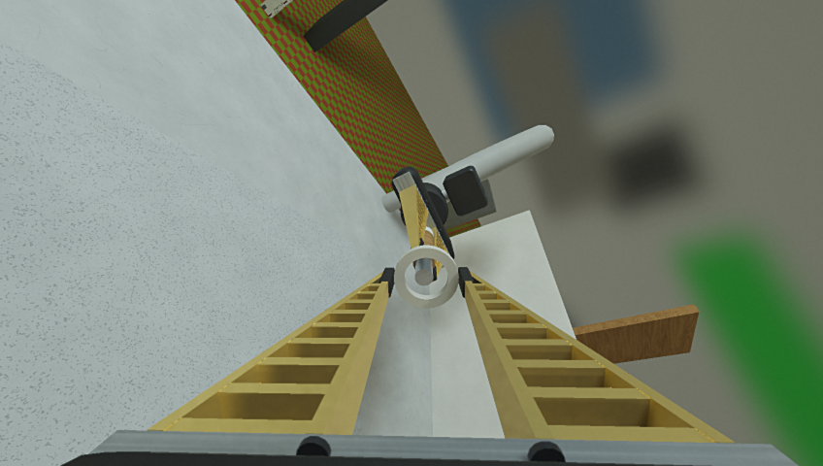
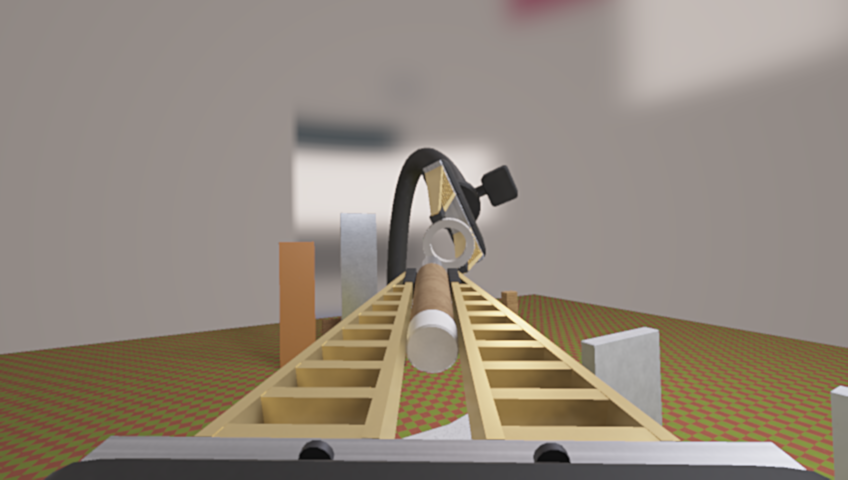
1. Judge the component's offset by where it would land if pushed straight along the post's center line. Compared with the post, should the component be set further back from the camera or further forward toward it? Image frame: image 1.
Further back
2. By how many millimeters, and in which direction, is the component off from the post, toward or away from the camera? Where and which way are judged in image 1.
12.4 mm toward the camera
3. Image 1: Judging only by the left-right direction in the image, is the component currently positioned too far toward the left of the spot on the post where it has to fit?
No
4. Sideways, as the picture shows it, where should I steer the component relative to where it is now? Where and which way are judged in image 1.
Further left
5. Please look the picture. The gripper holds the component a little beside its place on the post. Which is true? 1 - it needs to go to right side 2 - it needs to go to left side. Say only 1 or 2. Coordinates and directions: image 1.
2
